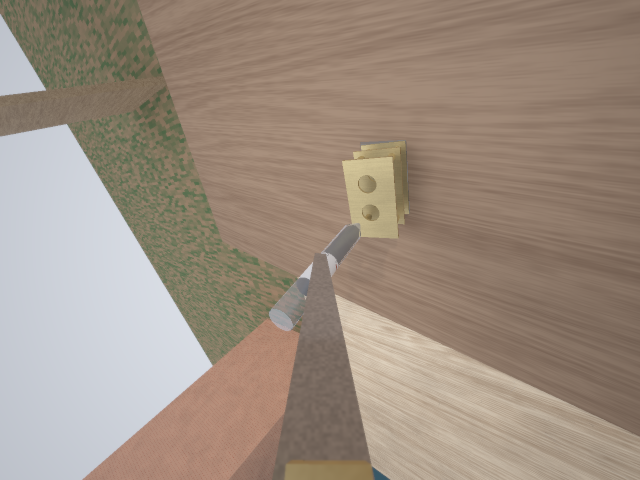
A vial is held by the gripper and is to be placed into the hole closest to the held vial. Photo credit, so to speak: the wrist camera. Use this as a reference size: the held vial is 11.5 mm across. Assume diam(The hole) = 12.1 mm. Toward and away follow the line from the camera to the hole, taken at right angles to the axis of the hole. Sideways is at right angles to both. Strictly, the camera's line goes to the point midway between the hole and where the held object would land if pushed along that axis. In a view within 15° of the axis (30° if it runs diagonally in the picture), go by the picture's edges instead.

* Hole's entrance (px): [370, 212]
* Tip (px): [358, 224]
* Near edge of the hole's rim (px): [375, 206]
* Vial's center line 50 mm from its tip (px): [320, 271]
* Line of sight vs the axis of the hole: 31°
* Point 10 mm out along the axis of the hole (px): [366, 219]
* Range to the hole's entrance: 19.1 cm
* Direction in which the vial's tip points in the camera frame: [0.47, -0.49, 0.73]
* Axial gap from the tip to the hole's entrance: 17.9 mm
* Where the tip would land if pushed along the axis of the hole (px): [366, 212]
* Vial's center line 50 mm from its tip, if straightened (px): [325, 272]

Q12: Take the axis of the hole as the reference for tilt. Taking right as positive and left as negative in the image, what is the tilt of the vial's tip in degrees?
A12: 3°

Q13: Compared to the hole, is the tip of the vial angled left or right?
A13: Right.

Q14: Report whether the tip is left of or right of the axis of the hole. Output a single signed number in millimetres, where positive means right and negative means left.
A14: -2.2

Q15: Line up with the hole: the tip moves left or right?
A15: Right

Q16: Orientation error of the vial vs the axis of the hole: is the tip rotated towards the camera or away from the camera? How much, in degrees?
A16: Towards, 1°

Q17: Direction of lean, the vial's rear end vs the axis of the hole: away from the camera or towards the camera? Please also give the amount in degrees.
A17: Away, 1°
